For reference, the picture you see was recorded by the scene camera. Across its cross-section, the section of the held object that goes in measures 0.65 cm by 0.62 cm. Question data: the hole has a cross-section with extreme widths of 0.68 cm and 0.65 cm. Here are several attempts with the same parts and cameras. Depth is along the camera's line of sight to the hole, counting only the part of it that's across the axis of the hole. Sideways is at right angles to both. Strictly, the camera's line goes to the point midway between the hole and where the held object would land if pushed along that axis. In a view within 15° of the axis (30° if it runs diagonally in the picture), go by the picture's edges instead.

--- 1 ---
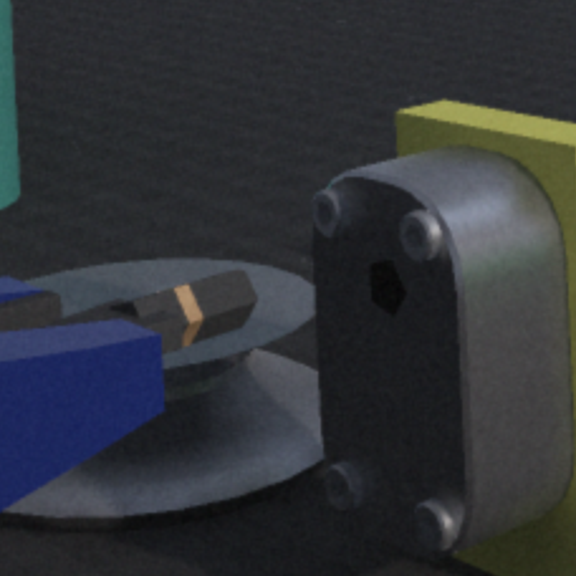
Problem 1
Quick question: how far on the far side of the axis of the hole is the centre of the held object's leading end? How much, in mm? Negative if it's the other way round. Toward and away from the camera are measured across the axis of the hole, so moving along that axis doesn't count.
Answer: +3.7
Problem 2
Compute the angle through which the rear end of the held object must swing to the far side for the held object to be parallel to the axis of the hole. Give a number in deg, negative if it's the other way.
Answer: +5.5
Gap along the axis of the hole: 17.0 mm

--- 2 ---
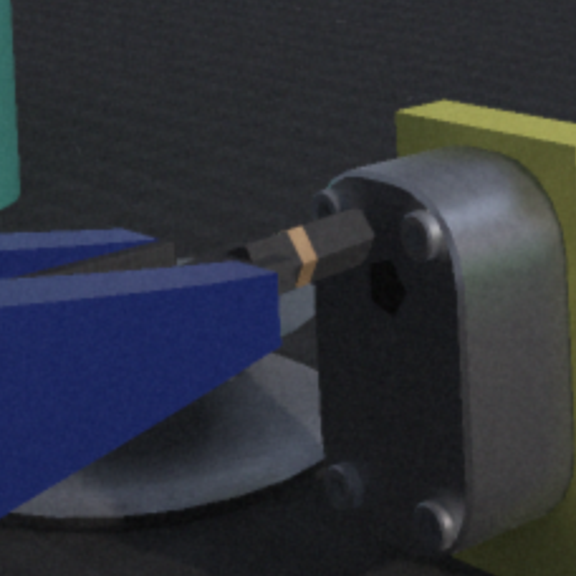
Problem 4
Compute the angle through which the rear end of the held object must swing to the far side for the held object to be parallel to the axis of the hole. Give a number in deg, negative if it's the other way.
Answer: -3.9
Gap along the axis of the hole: 3.2 mm

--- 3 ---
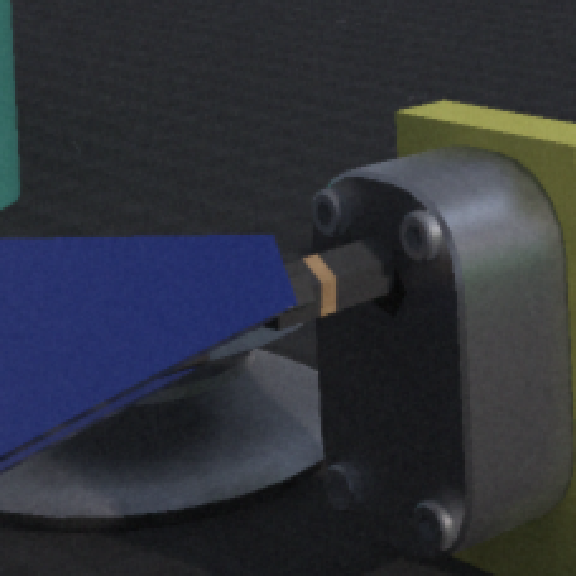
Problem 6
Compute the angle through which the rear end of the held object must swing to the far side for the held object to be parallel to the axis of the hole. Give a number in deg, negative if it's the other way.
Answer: -5.2
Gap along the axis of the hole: 0.4 mm

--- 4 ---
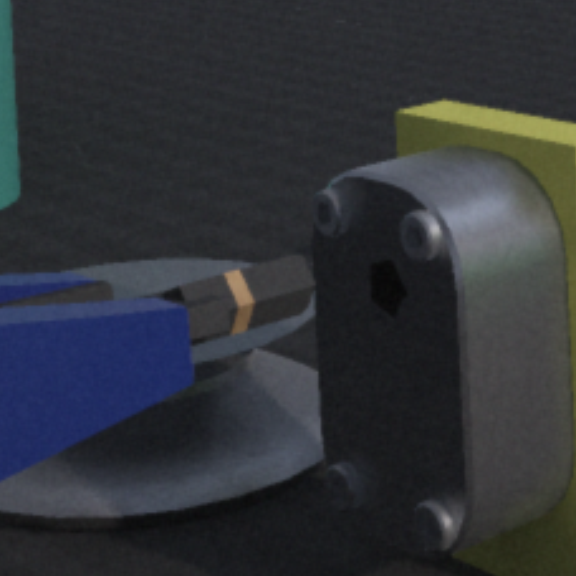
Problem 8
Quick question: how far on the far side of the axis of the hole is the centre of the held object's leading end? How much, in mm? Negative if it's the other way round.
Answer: -1.6
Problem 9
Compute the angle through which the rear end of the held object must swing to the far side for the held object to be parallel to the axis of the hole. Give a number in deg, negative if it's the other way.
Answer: -3.2
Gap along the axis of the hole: 12.4 mm
